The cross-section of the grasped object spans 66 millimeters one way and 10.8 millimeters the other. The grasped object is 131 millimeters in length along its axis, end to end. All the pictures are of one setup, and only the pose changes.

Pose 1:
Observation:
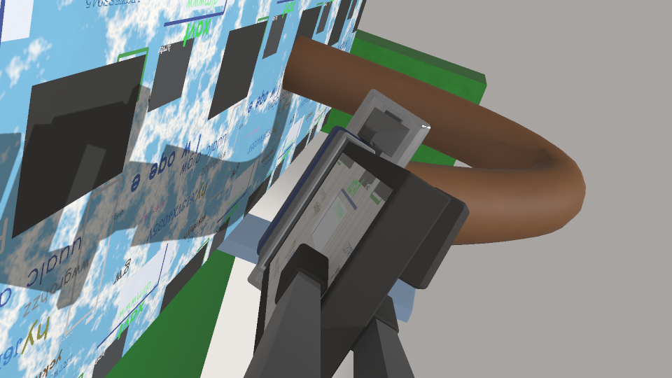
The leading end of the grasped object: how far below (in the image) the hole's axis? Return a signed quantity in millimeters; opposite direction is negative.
0
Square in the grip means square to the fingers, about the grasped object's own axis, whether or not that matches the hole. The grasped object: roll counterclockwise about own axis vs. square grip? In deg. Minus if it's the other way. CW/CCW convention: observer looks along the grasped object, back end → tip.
0
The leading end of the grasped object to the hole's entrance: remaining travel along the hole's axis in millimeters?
Unclear from nearly end-on: about 0 to 19 mm. A look from the side would help.

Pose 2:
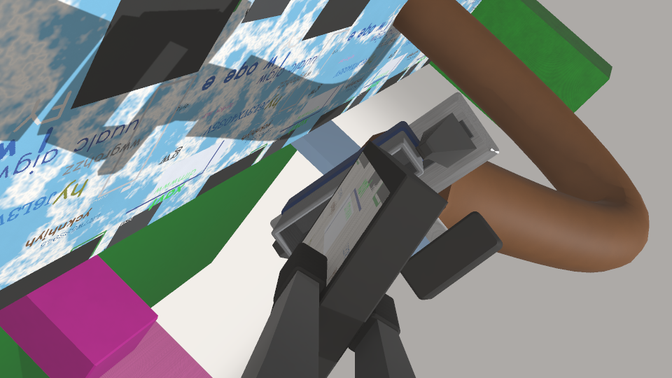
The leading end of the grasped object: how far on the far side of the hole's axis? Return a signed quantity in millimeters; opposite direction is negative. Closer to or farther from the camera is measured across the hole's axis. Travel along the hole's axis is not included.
+3
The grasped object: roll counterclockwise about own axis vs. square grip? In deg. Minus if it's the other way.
0
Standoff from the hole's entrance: 7 mm

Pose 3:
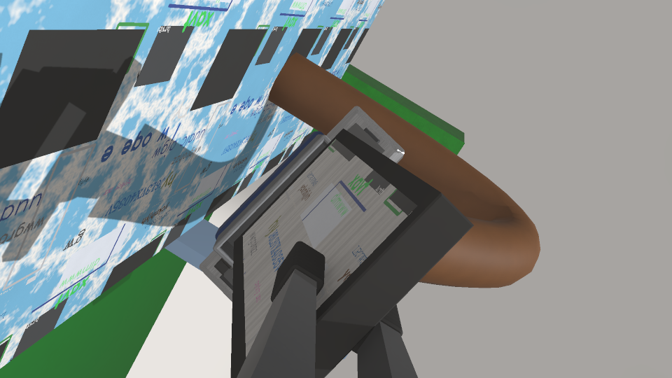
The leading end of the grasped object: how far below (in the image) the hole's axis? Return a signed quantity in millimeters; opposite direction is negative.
-6
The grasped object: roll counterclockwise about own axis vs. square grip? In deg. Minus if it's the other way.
-11
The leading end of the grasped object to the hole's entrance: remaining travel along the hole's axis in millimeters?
Unclear from nearly end-on: about 0 to 29 mm. A look from the side would help.

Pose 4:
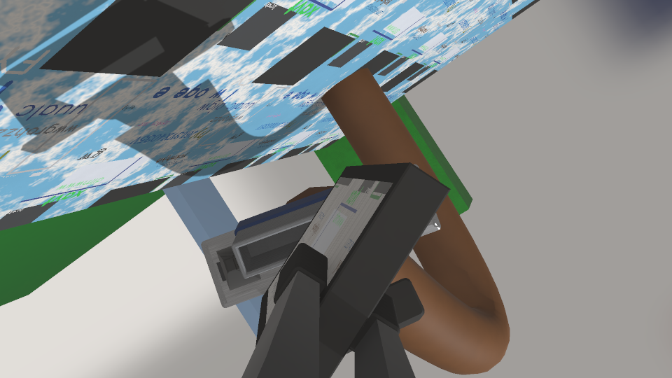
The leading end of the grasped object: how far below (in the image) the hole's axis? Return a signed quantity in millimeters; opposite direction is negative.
0
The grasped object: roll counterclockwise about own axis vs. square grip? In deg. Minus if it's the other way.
0
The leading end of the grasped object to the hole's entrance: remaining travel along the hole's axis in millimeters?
Unclear from nearly end-on: about 0 to 19 mm. A look from the side would help.
